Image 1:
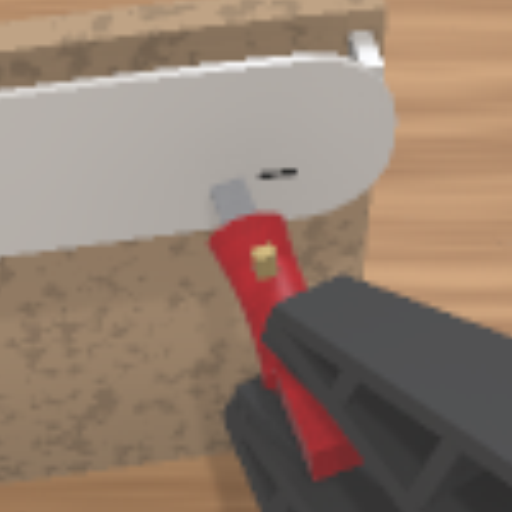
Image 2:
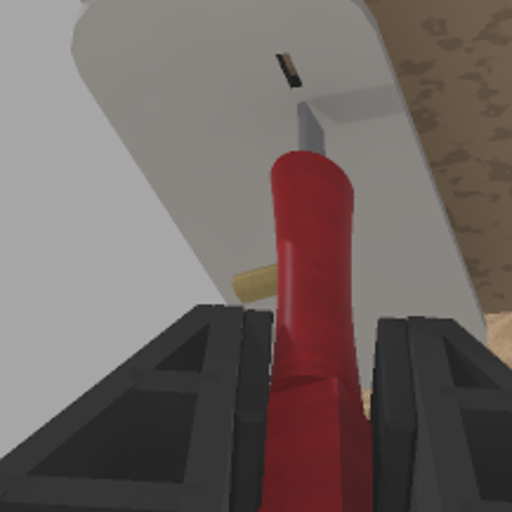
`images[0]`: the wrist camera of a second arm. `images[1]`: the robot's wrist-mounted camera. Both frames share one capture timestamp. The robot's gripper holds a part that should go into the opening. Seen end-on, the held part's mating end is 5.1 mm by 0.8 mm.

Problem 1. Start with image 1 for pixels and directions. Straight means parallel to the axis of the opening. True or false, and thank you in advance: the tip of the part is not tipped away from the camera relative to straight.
True
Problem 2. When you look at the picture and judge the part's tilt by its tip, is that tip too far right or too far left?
The tip is too far left.
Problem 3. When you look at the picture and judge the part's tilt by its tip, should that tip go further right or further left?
The tip should go further right.
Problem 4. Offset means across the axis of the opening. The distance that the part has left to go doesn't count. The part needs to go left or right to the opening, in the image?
Right
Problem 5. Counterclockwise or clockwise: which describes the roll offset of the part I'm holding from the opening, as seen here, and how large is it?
Counterclockwise, 8°.
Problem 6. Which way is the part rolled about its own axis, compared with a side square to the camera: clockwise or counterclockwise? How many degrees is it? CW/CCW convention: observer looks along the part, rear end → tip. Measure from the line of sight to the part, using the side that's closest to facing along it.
Can't tell exactly from this view: probably between 46 degrees clockwise and 2 degrees counterclockwise. I'd look again from closer, or from another side.
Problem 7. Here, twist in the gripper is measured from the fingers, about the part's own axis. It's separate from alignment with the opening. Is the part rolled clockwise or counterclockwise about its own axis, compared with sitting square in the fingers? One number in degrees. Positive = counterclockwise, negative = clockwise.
+26
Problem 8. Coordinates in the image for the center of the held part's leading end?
[225, 184]
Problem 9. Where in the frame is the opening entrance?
[276, 174]
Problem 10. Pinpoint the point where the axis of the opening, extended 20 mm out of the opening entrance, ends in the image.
[306, 278]
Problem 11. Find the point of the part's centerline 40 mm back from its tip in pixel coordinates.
[324, 414]
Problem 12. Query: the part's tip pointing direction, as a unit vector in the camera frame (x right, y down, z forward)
[-0.28, -0.80, 0.53]
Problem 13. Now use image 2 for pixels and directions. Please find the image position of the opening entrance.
[289, 70]
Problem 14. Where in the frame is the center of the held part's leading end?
[311, 117]
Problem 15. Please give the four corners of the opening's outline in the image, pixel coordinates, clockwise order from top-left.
[275, 54], [288, 52], [303, 86], [290, 88]
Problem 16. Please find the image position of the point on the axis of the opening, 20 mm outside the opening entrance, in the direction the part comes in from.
[282, 255]
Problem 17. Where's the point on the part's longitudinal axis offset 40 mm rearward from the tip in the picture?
[318, 491]
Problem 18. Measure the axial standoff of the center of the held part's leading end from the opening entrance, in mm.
0 mm
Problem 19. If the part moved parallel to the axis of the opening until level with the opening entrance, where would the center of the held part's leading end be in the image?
[311, 113]
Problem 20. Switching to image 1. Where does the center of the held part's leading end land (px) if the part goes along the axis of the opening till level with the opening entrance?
[224, 181]
